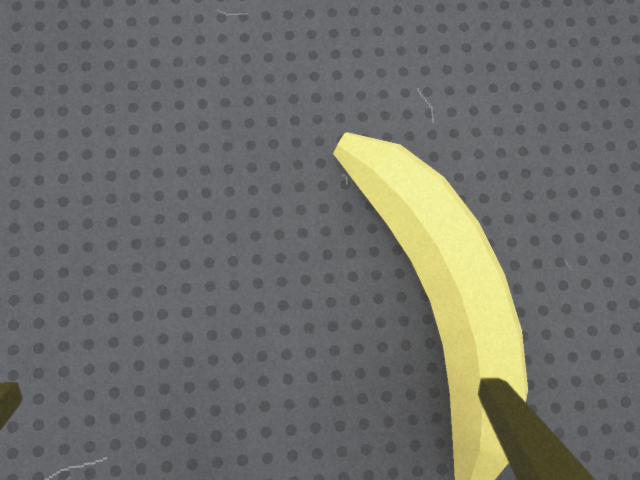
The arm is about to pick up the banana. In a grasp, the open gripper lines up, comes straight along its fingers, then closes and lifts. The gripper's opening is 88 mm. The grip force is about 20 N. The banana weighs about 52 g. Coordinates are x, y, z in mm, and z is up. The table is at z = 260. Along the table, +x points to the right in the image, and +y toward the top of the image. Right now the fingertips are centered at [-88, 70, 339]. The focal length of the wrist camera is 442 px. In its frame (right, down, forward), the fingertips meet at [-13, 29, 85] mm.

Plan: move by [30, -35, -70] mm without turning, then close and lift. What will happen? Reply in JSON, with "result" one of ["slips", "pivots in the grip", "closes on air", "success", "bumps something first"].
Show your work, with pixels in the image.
Open fingertips: [235, 451] and [491, 448]
Their height above the table: 9 mm
Way in: a finger hits the banana at [505, 464].
Answer: {"result": "bumps something first"}
